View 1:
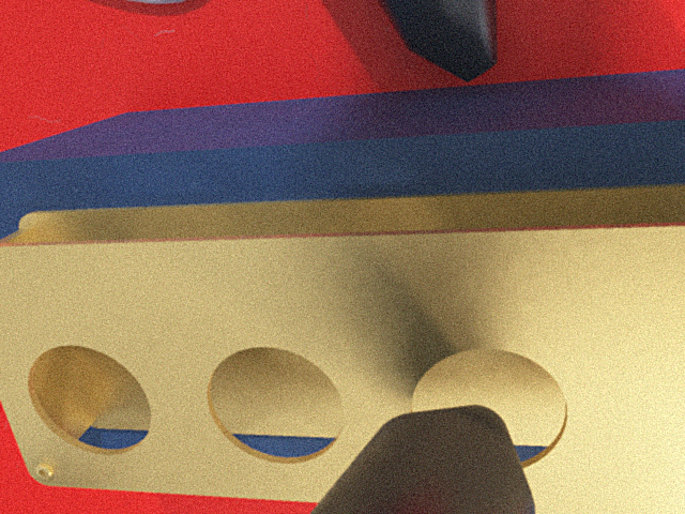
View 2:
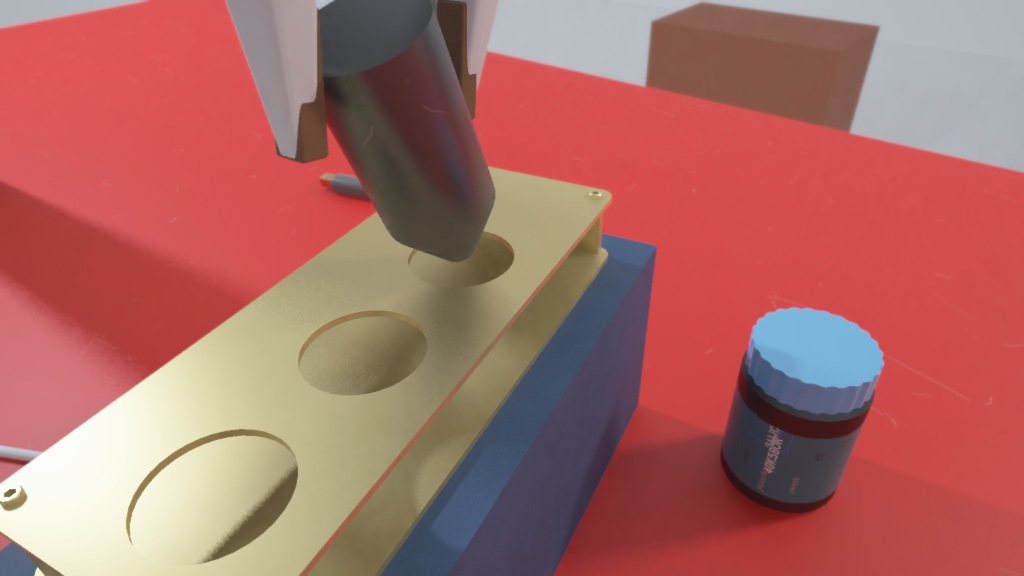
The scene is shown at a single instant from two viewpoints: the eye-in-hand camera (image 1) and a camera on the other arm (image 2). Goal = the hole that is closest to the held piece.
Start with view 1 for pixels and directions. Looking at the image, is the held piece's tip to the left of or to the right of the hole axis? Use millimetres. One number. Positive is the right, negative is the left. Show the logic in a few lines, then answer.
Tip at [481, 428], hole at [487, 414]
Gap along the axis ≈ 4.1 mm
Pushed straight in, it lands at [481, 415]
Its miss has a component of 6.3 px to the left
Scale that way ≈ 4.93 px/mm
Offset = 6.3 / 4.93 = 1.3 mm
=> -1.3
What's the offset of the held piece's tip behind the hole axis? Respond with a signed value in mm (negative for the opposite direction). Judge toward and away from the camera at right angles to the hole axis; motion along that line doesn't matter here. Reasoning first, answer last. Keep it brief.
View 1: tip at [481, 428], hole at [487, 414]
View 2: tip at [458, 247], hole at [461, 256]
Let g be the gap along the axis, d the offset away from view 1's camera, and s the offset to the right in view 1
s ≈ -1.3 mm
In view 1 it looks 2.7 mm out along the axis: 0.61 g + 0.79 d + 0.01 s = 2.7
In view 2 it looks 2.8 mm out along the axis: 0.84 g - 0.28 d + 0.46 s = 2.8
Solving: g = 4.1 mm, d = 0.2 mm
=> +0.2
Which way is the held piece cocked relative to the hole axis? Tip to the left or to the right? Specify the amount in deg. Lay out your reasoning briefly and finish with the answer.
Tip at [481, 428]
20 mm back along its center line: [443, 493]
If it were straight, that would be at [486, 503]
The difference has a component of 42.0 px to the left
At about 5.87 px/mm, that's 42.0 / 5.87 = 7.2 mm
Its rear end leans asin(7.2 / 20) = 21° that way, so its tip points to the right
=> 21° right
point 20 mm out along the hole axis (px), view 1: [492, 485]
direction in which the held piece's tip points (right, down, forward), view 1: [0.52, -0.35, 0.78]
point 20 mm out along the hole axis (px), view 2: [456, 196]
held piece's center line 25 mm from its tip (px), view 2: [431, 187]
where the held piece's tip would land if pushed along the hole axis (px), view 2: [460, 259]
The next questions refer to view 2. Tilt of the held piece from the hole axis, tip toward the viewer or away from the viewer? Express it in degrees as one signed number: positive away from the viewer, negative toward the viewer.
+17
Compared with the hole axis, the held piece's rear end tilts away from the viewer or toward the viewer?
toward
